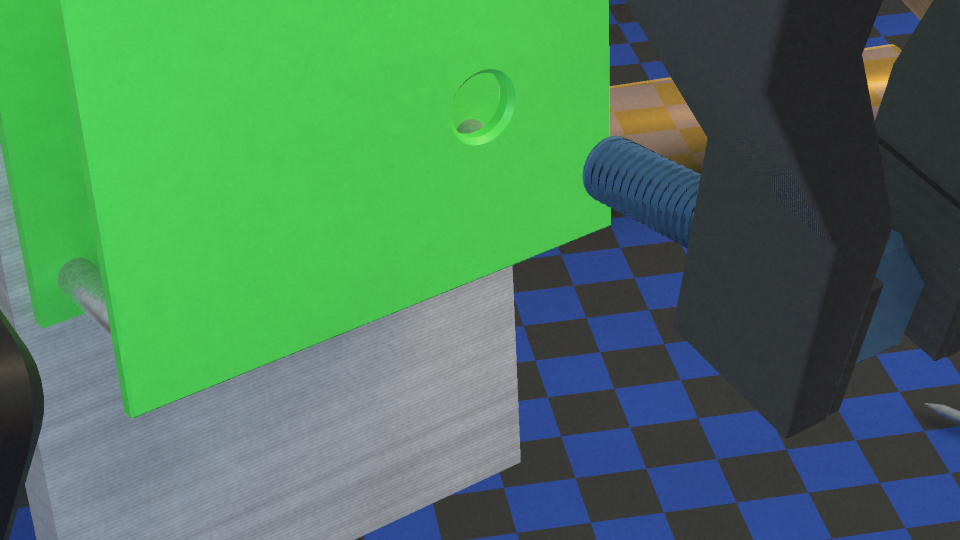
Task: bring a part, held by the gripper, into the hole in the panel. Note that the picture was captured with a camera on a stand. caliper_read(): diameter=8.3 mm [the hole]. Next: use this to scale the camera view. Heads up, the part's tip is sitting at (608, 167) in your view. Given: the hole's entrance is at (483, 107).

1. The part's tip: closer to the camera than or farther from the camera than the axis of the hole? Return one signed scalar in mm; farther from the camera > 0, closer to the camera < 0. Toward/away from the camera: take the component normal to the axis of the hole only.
2.6
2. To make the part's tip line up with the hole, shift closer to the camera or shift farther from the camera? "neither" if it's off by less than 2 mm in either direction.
Closer
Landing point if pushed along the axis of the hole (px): (502, 106)
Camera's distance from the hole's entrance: 22.9 cm
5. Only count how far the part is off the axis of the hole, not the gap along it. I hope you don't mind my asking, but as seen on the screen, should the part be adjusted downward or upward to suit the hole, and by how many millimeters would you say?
Downward, 1.2 mm
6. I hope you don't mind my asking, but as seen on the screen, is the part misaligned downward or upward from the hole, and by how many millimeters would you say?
Upward, 1.2 mm
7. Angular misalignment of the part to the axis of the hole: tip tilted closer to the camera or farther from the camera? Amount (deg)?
Farther, 2°
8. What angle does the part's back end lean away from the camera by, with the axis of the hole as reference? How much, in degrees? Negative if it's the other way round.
-2
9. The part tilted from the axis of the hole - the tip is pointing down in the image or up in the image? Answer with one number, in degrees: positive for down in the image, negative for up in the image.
2
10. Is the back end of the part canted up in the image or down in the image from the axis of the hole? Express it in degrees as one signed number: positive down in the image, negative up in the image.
-2
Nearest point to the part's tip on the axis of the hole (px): (588, 168)
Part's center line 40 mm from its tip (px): (861, 296)
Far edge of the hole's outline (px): (505, 120)
